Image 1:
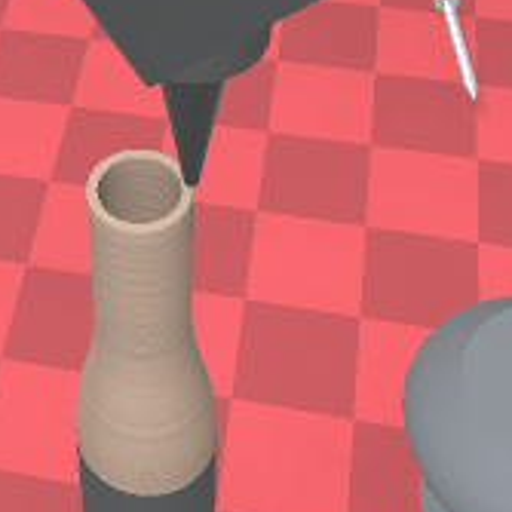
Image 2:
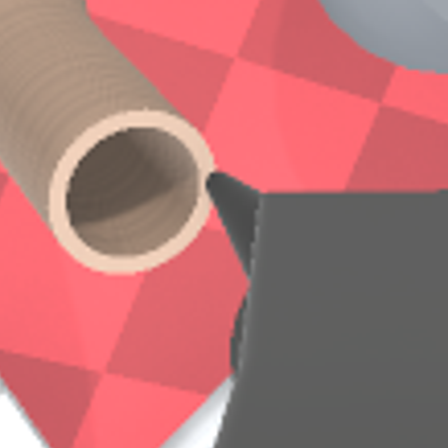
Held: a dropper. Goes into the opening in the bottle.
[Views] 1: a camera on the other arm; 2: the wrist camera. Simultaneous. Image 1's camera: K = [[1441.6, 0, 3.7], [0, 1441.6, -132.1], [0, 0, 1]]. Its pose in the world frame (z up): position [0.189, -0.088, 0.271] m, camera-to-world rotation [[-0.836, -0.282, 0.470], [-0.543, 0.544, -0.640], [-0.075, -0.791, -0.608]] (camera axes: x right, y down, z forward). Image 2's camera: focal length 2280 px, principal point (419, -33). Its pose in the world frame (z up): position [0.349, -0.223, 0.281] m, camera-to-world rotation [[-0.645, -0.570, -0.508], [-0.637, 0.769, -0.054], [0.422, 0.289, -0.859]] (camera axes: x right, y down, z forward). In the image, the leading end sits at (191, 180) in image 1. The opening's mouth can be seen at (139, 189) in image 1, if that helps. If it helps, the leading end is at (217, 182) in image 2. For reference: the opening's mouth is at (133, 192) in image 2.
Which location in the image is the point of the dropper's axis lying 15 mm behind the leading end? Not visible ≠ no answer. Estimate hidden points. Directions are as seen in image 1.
(191, 107)

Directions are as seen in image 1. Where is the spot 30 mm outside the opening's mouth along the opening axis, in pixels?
(135, 36)

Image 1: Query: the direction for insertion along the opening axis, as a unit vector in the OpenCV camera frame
[0.08, 0.79, 0.61]

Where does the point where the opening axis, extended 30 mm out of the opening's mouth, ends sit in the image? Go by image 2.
(262, 345)

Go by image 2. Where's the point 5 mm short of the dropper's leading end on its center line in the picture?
(238, 204)

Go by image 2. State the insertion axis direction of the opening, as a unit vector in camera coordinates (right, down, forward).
[-0.42, -0.29, 0.86]

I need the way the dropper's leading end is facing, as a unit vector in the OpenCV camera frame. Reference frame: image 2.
[-0.42, -0.29, 0.86]

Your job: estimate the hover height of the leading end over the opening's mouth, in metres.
0.000

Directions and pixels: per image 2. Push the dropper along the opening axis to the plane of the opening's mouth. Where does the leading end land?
(216, 182)

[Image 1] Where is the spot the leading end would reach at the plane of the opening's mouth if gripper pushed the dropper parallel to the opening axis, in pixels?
(191, 181)

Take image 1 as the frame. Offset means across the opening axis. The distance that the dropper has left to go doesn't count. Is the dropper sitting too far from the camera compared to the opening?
Yes

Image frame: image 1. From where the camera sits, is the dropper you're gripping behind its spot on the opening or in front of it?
Behind

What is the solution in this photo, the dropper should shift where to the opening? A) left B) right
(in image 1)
A

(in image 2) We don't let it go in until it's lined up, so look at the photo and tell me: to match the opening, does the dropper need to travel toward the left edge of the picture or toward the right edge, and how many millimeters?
Toward the left edge, 7 mm

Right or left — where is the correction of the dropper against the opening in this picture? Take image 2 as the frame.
Left
